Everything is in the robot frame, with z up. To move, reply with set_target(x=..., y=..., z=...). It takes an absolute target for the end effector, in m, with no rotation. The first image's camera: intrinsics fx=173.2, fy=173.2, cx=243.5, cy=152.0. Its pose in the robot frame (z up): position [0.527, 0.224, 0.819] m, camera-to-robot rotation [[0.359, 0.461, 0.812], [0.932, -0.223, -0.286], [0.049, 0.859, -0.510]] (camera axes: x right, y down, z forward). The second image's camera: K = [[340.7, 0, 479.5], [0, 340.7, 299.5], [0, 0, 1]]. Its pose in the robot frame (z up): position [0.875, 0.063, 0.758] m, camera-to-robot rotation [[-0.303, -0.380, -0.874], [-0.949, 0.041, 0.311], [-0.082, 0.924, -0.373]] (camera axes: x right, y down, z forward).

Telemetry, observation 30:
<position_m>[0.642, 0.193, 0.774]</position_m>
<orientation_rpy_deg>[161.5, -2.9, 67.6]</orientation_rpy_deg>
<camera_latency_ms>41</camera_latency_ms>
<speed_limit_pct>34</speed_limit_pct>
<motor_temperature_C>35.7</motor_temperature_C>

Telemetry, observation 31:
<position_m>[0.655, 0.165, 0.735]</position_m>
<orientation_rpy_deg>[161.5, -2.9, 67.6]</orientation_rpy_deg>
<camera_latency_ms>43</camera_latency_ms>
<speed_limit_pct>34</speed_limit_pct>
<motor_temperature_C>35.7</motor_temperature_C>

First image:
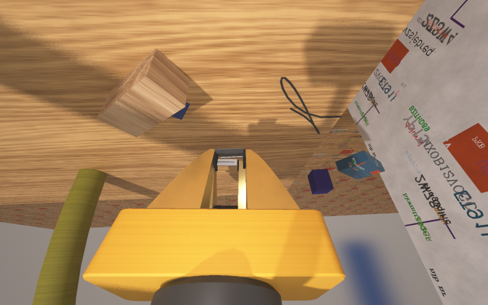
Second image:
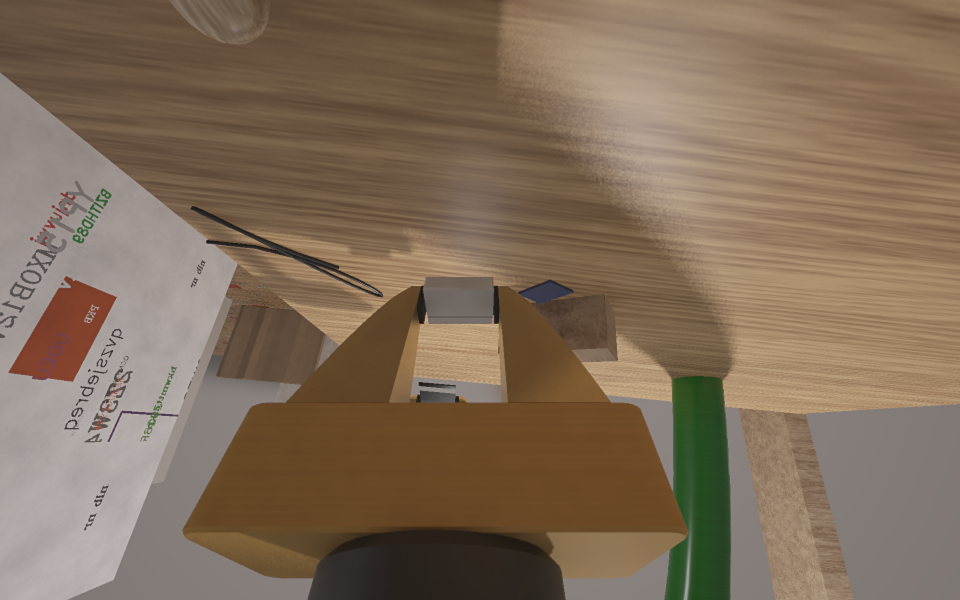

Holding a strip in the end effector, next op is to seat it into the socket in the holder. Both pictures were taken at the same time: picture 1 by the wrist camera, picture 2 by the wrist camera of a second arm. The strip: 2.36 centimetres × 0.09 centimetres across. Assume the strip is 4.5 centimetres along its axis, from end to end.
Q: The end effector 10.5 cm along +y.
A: set_target(x=0.655, y=0.270, z=0.735)
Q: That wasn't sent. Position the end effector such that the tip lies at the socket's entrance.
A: set_target(x=0.705, y=0.133, z=0.709)
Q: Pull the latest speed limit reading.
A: 34%
